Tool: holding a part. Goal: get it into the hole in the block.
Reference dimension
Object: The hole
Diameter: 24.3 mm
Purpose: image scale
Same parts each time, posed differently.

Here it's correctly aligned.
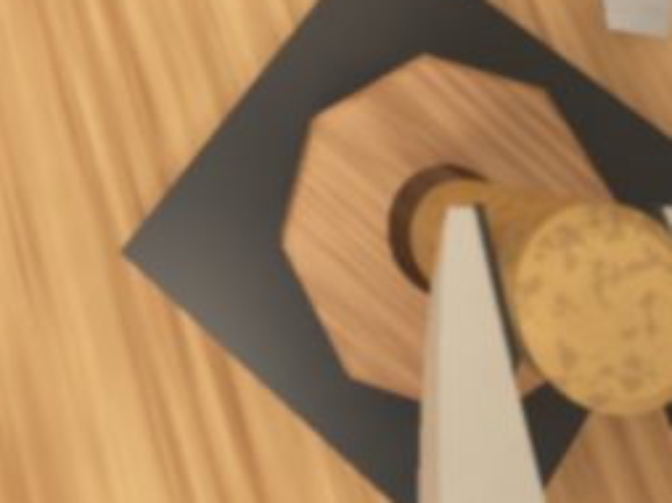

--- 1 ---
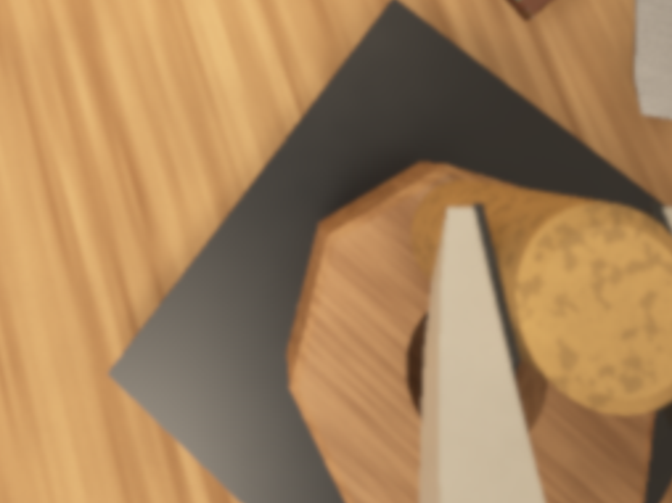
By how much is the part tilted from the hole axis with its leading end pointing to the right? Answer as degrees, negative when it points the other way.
0
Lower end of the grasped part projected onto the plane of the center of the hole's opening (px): (462, 236)

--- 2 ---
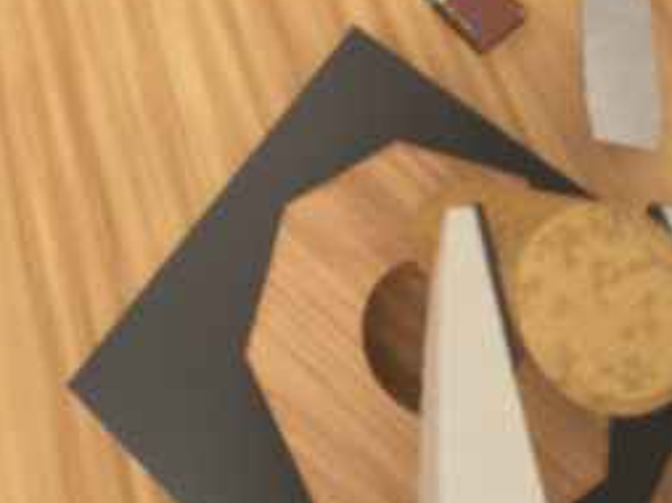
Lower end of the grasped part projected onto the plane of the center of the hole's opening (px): (458, 240)

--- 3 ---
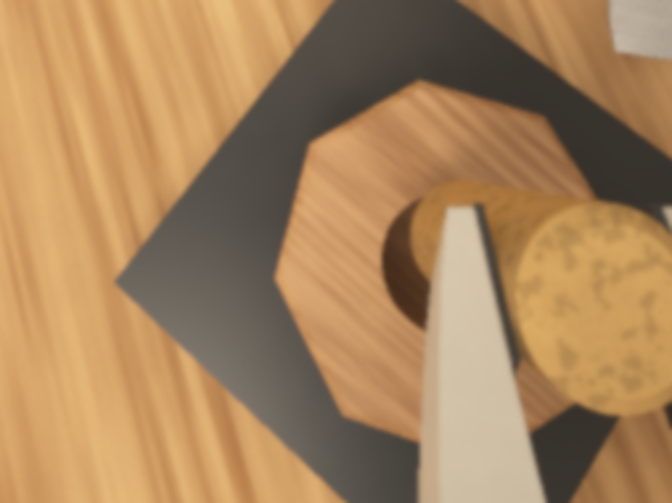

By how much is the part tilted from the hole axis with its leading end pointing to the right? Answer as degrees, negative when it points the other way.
-2
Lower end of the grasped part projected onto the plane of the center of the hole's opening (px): (454, 233)

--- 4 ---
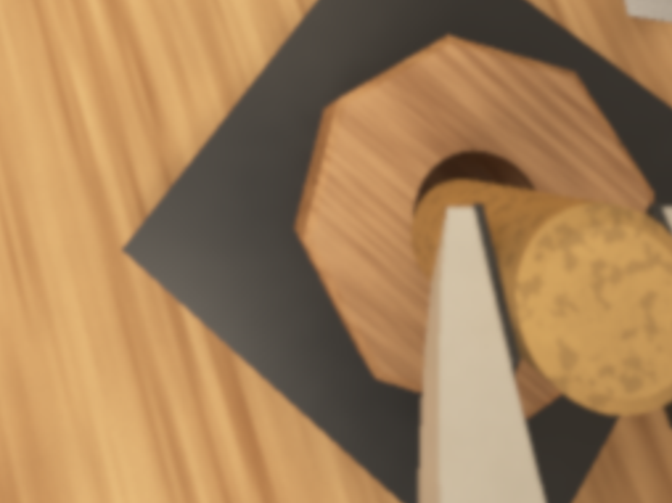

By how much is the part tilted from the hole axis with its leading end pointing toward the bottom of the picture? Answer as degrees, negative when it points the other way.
-1
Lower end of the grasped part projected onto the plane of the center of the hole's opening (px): (462, 236)

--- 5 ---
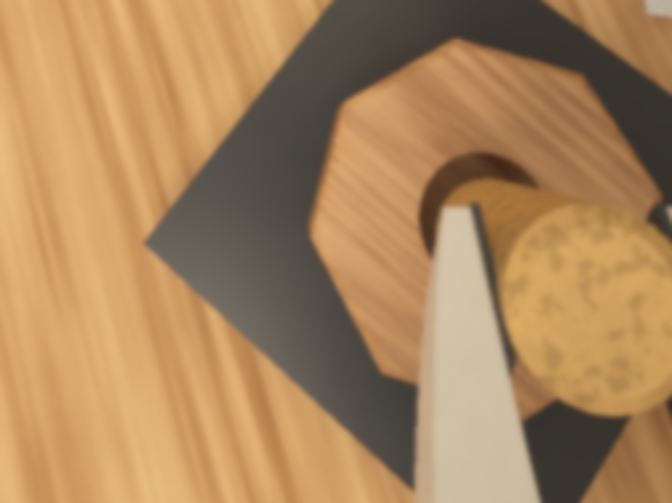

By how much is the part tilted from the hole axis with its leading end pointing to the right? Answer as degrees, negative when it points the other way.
3
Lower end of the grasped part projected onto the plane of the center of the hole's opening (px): (485, 233)

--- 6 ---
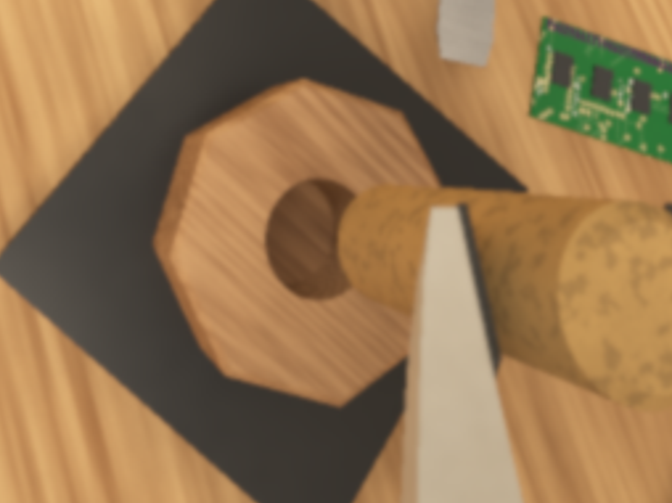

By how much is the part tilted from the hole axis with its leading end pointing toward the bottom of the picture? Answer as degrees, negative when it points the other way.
0
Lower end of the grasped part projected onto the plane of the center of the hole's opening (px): (322, 227)

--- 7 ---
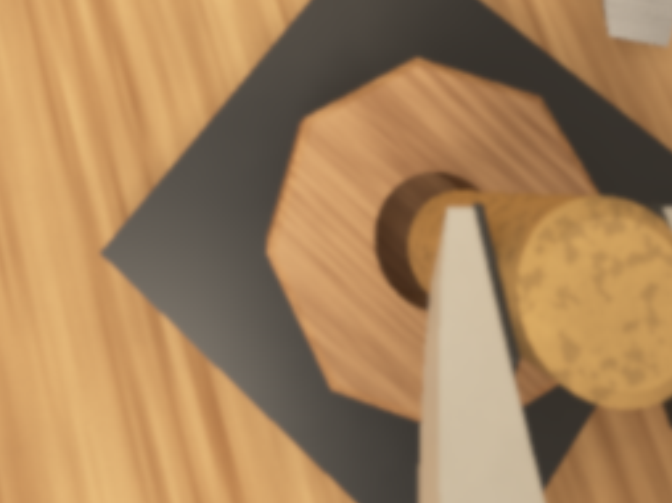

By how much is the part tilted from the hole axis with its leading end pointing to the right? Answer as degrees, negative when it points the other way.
-1
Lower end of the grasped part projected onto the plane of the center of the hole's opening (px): (453, 244)
